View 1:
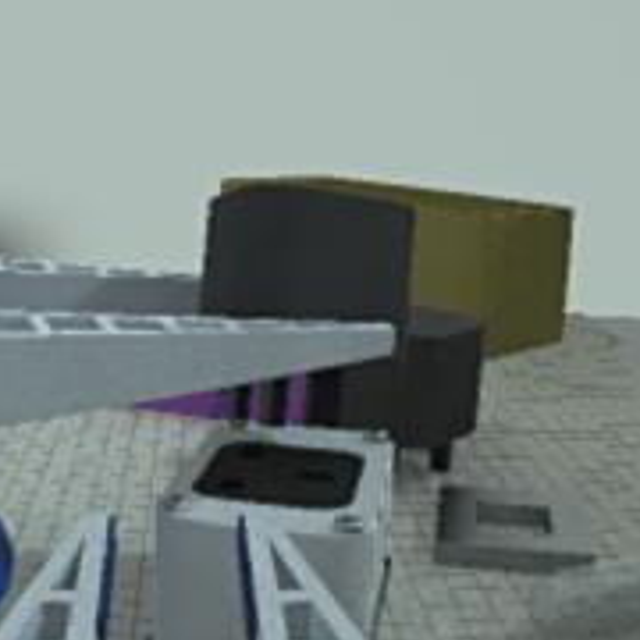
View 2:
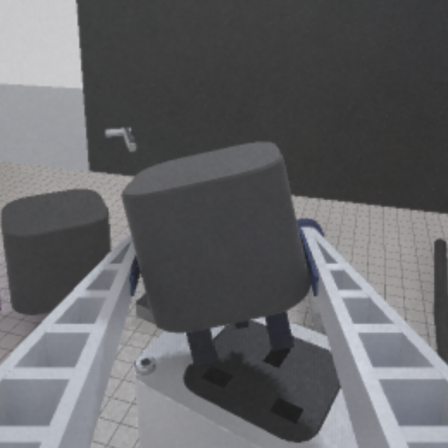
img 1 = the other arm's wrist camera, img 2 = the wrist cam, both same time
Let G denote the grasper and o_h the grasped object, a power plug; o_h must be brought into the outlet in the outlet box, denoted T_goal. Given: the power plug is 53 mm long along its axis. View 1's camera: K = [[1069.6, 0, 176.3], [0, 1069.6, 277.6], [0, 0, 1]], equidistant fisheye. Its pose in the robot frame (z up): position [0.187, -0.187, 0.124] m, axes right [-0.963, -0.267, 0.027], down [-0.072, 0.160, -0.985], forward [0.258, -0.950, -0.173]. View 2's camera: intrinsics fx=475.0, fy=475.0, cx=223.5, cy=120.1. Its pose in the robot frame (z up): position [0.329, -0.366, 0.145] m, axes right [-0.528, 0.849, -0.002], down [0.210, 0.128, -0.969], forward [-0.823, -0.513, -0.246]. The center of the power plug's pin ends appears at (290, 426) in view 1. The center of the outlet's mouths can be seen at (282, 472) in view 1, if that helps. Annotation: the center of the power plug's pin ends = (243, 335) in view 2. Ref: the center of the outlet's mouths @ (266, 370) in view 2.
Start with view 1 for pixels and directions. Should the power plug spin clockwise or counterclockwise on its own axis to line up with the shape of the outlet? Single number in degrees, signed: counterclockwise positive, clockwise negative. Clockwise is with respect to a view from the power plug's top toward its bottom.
-32
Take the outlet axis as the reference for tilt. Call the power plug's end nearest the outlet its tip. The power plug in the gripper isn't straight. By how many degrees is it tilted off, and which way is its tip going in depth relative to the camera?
15°, tip toward the camera
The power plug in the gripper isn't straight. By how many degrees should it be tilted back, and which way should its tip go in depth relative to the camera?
15°, tip away from the camera
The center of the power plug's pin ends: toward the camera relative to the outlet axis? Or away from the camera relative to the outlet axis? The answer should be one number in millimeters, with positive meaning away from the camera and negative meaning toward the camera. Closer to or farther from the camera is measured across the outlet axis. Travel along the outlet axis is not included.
+7.7
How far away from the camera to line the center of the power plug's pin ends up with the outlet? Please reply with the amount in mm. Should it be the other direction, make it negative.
-7.7
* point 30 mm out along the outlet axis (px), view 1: (289, 346)
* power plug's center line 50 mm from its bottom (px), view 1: (309, 216)
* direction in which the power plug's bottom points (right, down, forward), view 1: [-0.10, 0.99, -0.08]
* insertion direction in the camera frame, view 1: [-0.03, 0.98, 0.17]
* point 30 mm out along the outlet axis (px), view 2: (268, 280)
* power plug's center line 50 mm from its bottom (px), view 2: (205, 175)
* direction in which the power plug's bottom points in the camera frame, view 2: [0.22, 0.97, 0.10]
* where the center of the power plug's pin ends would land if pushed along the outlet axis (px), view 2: (243, 360)
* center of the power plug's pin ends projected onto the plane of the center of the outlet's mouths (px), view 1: (288, 462)
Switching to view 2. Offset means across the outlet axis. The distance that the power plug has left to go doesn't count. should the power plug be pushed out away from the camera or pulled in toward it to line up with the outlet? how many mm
pulled in toward the camera, 3.7 mm
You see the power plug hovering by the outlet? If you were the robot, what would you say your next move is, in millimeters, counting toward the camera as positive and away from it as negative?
+3.7 mm
